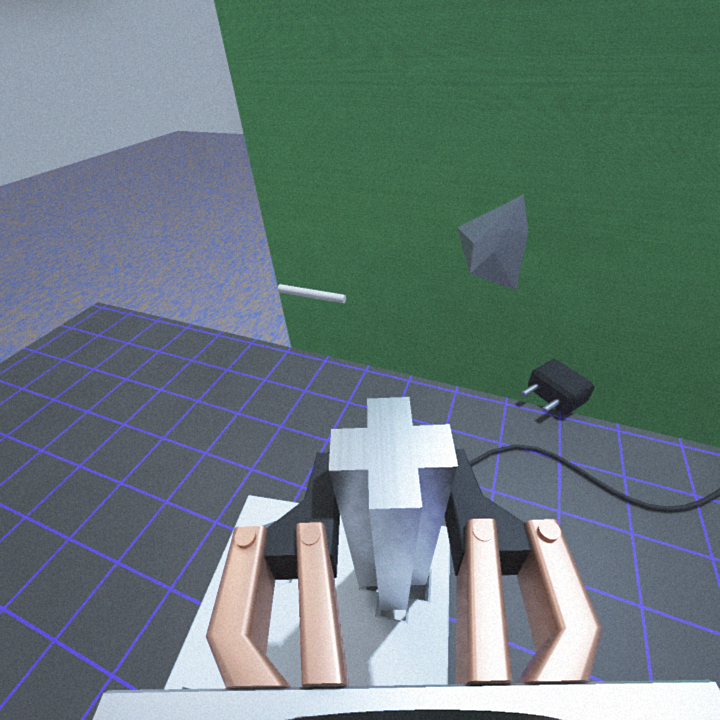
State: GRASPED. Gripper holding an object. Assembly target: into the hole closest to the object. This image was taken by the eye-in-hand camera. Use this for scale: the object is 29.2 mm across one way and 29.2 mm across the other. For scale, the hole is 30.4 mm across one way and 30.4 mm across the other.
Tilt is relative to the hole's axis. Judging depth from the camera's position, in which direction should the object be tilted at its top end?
Away from the camera's position
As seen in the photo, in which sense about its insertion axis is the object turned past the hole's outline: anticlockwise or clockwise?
anticlockwise
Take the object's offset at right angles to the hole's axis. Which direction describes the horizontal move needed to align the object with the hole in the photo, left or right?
Right
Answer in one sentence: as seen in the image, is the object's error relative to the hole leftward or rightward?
Its error is leftward.
